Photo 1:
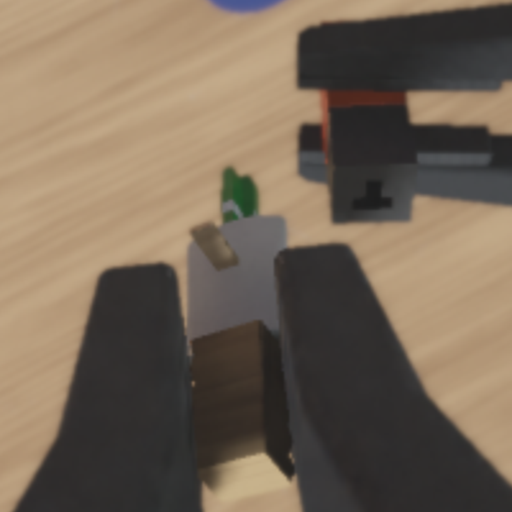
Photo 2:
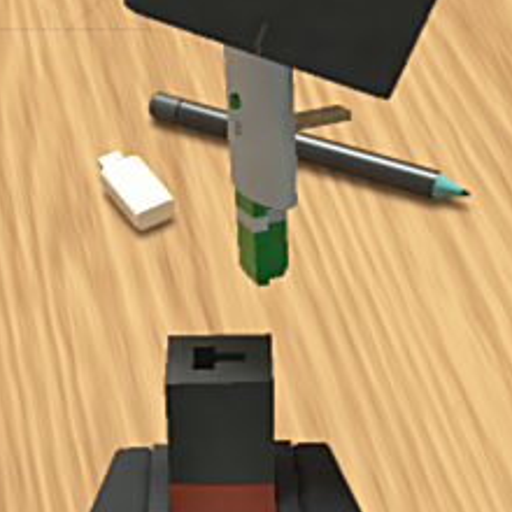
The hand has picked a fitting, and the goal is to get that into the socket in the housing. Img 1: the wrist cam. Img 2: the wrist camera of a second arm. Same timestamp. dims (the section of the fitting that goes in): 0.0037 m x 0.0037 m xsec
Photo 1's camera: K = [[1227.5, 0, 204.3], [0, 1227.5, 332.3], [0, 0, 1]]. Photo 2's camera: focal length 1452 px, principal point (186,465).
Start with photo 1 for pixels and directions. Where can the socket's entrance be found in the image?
(373,195)
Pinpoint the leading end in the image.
(234,174)
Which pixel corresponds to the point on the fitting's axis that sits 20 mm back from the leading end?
(238,332)
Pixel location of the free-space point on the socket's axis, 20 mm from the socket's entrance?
(392,347)
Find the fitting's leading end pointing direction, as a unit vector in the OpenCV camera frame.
[-0.01, -0.80, 0.61]
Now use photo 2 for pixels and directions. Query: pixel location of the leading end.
(267,278)
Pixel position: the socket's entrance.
(219,357)
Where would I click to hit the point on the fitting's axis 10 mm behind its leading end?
(262,168)
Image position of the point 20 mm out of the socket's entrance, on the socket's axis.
(212,109)
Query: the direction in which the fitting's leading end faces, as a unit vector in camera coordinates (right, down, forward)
[0.07, 0.86, 0.51]
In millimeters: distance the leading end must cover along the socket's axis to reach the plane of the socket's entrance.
0 mm
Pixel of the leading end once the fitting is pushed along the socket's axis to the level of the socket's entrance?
(267,283)
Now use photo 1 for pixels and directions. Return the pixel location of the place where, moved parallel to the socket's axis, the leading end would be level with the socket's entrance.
(234,171)
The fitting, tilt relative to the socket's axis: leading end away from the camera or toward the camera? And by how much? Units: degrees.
2° toward
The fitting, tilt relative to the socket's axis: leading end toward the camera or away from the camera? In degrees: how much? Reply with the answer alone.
2° toward
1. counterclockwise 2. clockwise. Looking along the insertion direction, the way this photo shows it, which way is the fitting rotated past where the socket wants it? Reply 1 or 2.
1
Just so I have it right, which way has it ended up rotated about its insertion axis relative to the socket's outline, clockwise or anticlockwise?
Anticlockwise
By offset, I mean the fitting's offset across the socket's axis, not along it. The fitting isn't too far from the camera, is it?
No, it isn't.
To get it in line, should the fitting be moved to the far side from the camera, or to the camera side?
To the far side from the camera, 5 mm.
